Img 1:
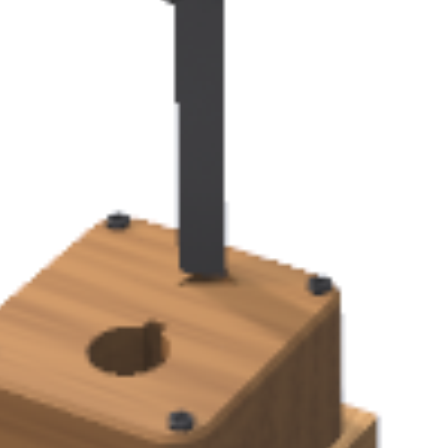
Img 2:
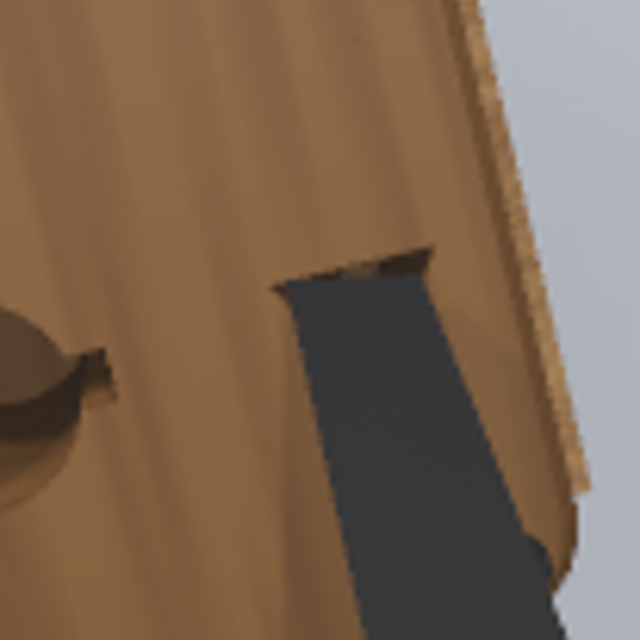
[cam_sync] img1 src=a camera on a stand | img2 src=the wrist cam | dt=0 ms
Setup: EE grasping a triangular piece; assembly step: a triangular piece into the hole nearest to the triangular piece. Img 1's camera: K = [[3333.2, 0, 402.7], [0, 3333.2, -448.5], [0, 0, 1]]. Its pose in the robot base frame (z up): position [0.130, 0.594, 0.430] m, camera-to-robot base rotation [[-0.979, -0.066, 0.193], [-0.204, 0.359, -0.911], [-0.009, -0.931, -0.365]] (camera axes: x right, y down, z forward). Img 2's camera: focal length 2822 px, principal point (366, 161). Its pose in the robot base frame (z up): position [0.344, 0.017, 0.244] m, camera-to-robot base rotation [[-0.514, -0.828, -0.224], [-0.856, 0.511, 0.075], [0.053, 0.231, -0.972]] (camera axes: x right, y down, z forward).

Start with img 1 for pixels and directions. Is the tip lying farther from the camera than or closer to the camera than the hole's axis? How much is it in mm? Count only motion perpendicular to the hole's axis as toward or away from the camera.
0.2 mm closer

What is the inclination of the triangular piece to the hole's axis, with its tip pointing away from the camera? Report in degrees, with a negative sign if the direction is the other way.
-2

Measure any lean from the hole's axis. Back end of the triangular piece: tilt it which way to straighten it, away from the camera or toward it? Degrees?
Toward the camera, 2°

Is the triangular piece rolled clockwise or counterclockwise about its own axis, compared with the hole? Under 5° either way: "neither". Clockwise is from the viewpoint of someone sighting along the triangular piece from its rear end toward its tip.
clockwise

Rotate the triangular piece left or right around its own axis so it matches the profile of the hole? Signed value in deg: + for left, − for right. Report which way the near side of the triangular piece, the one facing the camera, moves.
-12
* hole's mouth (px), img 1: (210, 274)
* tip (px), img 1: (205, 266)
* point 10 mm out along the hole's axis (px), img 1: (208, 232)
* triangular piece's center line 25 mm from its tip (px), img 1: (204, 158)
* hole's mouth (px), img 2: (364, 313)
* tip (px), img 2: (354, 315)
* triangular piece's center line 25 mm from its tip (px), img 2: (386, 424)
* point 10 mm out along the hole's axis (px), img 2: (371, 354)
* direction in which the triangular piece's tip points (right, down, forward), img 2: [-0.09, -0.22, 0.97]
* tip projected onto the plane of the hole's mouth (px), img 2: (352, 307)
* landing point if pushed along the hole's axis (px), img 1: (206, 275)

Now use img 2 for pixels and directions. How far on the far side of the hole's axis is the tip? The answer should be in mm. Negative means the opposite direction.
-0.6

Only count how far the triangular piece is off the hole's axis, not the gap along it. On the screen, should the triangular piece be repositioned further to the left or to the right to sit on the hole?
It should be repositioned further to the right.

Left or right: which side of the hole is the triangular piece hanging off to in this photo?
left
